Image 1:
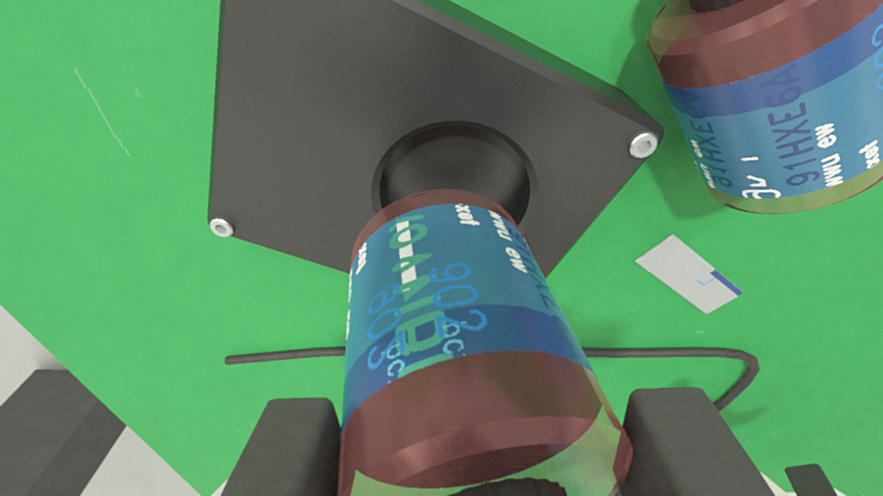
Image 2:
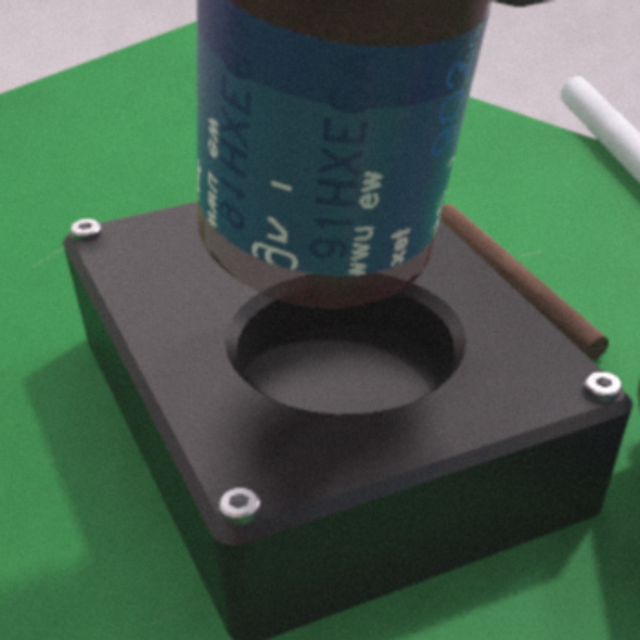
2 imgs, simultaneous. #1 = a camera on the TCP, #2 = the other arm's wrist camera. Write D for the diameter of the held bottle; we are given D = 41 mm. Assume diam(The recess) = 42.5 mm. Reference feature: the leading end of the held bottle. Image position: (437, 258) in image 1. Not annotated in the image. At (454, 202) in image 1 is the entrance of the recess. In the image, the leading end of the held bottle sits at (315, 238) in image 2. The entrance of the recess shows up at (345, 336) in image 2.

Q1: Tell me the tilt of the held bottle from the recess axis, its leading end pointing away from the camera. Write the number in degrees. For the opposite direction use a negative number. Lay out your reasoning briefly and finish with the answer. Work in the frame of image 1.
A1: If it were straight, the held bottle would be seen about 41° from end-on
It's seen about 40° from end-on
Its rear end leans 41 - 40 = 1° closer to the camera, so its leading end points farther from the camera
=> +1

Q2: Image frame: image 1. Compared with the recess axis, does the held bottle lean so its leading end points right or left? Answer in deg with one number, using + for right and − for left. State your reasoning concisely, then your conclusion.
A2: Leading end at (437, 258)
30 mm back along its center line: (460, 362)
If it were straight, that would be at (432, 365)
The difference has a component of 27.3 px right
At about 5.47 px/mm, that's 27.3 / 5.47 = 5.0 mm
Its rear end leans asin(5.0 / 30) = 10° that way, so its leading end points left
=> -10

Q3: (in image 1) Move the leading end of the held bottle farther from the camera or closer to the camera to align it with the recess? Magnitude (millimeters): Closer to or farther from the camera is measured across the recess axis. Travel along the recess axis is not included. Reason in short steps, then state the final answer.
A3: Image 1: leading end at (437, 258), recess at (454, 202)
Image 2: leading end at (315, 238), recess at (345, 336)
Let g be the gap along the axis, d the offset away from image 1's camera, and s the offset to the right in image 1
s ≈ -4.1 mm
In image 1 it looks 13.6 mm out along the axis: 0.53 g + 0.85 d + 0.03 s = 13.6
In image 2 it looks 16.7 mm out along the axis: 0.82 g - 0.43 d - 0.38 s = 16.7
Solving: g = 20.3 mm, d = 3.5 mm
=> 3.5 mm closer

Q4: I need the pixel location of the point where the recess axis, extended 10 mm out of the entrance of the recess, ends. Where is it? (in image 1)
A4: (454, 223)

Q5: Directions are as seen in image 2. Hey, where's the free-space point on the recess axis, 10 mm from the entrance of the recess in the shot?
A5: (345, 290)

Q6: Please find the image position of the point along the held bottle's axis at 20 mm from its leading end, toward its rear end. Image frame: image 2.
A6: (328, 130)

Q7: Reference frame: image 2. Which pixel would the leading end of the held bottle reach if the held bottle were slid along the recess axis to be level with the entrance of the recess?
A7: (318, 335)

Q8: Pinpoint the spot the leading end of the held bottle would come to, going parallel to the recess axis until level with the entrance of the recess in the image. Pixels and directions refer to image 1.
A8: (439, 212)

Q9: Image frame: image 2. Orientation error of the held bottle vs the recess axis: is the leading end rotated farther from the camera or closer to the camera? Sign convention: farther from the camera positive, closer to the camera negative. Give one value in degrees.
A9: +6

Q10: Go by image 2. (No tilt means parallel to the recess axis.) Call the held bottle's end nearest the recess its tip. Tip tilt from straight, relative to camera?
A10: 6° away from the camera.
